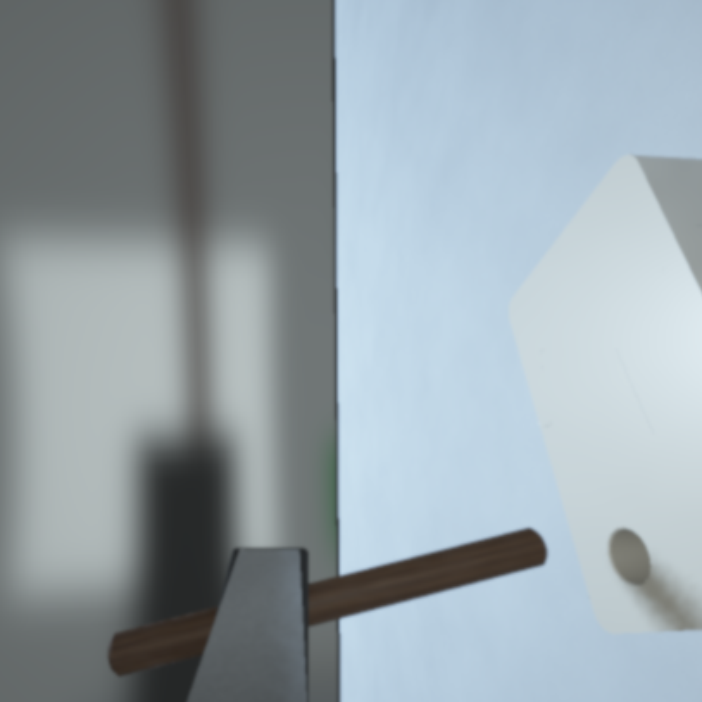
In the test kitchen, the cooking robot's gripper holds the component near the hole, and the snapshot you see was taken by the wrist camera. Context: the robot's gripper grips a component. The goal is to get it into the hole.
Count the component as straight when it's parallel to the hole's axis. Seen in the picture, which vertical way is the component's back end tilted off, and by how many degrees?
Down, 9.5°
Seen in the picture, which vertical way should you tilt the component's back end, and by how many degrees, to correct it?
Up, 9.5°
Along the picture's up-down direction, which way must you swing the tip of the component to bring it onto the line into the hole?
Downward
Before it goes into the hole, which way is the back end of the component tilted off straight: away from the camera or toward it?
The back end is tilted 6.7° away from the camera.
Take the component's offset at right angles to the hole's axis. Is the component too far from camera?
Yes
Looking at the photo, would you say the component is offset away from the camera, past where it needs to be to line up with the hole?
Yes
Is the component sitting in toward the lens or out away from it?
out
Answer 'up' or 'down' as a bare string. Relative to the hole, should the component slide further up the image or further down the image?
down
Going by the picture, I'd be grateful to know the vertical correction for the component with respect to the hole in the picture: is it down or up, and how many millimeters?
Down, 3 mm
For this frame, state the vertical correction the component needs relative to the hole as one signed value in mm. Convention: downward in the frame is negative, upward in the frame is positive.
-3 mm
